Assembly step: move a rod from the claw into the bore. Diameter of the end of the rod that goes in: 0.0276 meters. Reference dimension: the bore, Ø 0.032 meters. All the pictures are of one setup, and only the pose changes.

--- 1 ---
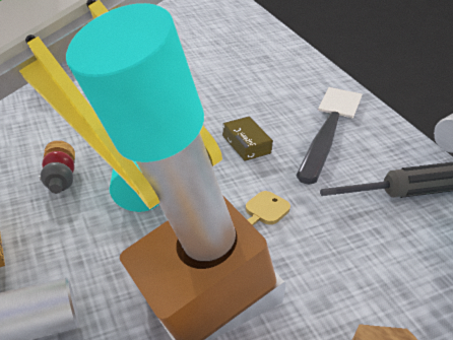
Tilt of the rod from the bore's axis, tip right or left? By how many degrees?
0°
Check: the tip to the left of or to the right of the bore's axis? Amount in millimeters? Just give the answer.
Right, 2 mm
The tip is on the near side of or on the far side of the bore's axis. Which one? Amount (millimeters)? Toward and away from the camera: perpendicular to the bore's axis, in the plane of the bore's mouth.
Far side, 1 mm
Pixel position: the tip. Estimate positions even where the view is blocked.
(209, 238)
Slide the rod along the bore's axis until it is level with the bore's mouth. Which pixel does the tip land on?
(209, 239)

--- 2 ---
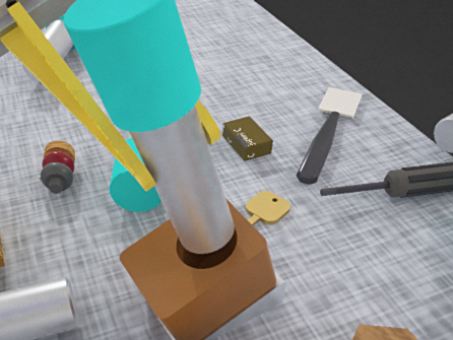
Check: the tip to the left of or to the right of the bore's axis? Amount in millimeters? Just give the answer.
Right, 2 mm
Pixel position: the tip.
(207, 233)
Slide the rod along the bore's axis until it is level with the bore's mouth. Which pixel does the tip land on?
(210, 240)

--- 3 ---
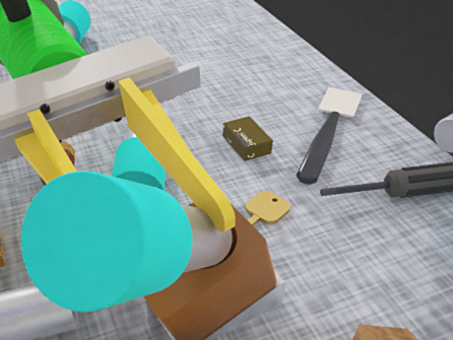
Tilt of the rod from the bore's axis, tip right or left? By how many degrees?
Right, 15°
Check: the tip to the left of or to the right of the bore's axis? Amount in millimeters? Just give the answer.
0 mm
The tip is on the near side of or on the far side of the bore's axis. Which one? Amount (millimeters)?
Near side, 5 mm
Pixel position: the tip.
(204, 237)
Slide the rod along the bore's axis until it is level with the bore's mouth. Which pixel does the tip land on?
(209, 248)

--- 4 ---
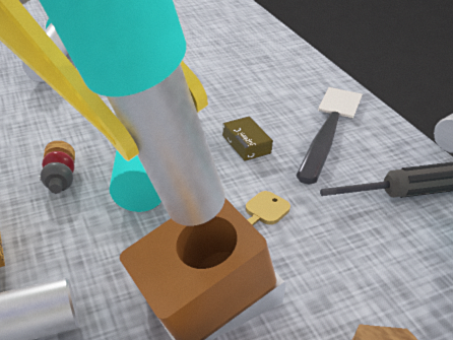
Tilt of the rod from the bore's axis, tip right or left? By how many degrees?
0°
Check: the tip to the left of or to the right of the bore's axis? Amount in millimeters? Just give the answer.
Right, 3 mm
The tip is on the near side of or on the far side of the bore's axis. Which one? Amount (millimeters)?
Far side, 1 mm
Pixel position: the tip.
(196, 202)
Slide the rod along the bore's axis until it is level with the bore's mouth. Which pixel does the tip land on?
(211, 237)

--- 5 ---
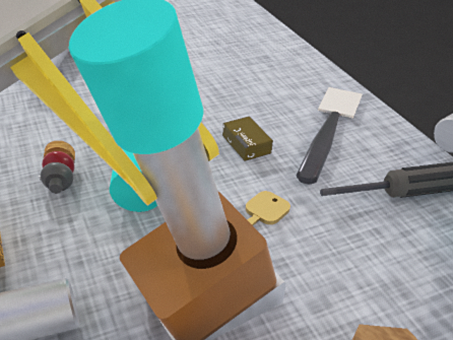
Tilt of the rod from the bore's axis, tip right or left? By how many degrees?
Left, 2°
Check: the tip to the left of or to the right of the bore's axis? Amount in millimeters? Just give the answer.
0 mm
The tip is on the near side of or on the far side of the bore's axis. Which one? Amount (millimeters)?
Far side, 2 mm
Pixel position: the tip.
(203, 237)
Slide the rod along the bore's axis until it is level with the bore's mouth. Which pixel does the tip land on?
(203, 238)

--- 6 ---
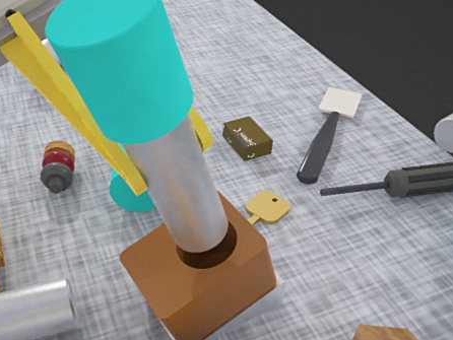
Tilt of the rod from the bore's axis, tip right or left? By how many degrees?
0°
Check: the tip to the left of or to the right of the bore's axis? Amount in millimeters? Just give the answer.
0 mm
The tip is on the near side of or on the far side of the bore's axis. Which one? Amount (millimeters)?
0 mm
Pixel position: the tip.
(200, 229)
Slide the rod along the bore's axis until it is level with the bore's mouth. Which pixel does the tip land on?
(206, 241)
